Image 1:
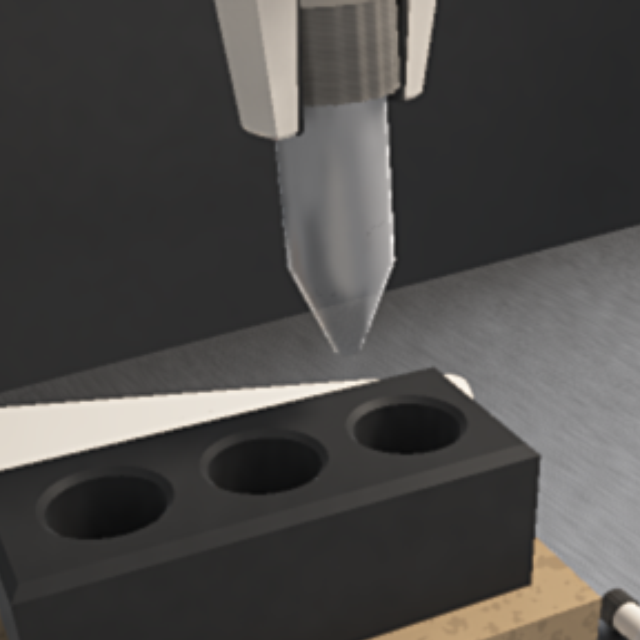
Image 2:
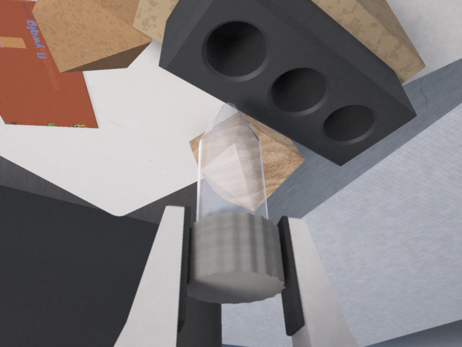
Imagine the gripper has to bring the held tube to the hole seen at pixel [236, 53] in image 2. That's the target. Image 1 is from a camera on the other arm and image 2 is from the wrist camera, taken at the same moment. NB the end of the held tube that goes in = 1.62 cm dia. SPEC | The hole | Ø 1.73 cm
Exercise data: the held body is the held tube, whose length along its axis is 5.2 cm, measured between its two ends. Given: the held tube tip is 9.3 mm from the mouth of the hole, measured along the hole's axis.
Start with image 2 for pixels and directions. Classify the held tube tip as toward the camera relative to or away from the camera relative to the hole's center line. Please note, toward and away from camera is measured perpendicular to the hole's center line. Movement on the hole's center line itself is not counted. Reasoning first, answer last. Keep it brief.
Image 2: tip at [228, 108], hole at [236, 53]
Image 1: tip at [347, 350], hole at [406, 423]
Let g be the gap along the axis, d the offset away from image 2's camera, and s the offset to the right in image 2
s ≈ -2.9 mm
In image 2 it looks 14.6 mm out along the axis: 0.55 g + 0.84 d + 0.02 s = 14.6
In image 1 it looks 11.7 mm out along the axis: 0.87 g + 0.2 d - 0.44 s = 11.7
Solving: g = 9.4 mm, d = 11.3 mm
Answer: Away

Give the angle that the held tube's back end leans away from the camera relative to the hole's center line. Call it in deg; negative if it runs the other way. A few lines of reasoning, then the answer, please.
If it were straight, the held tube would be seen about 41° from end-on
It's seen about 44° from end-on
Its back end leans 44 - 41 = 3° away from the camera, so its tip points toward the camera
Answer: 3

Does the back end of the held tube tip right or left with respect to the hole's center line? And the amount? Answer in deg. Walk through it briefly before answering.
Tip at [228, 108]
50 mm back along its center line: [234, 281]
If it were straight, that would be at [233, 277]
The difference has a component of 0.3 px right
At about 4.99 px/mm, that's 0.3 / 4.99 = 0.1 mm
Its back end leans asin(0.1 / 50) = 0° that way
Answer: 0°
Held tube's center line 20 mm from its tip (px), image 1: [338, 226]
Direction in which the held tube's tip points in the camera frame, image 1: [0.04, 0.83, 0.56]
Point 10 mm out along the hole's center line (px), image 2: [237, 75]
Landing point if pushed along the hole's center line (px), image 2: [228, 87]
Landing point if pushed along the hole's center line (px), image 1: [349, 401]

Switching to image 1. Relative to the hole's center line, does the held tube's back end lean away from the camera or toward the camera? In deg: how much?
1° away
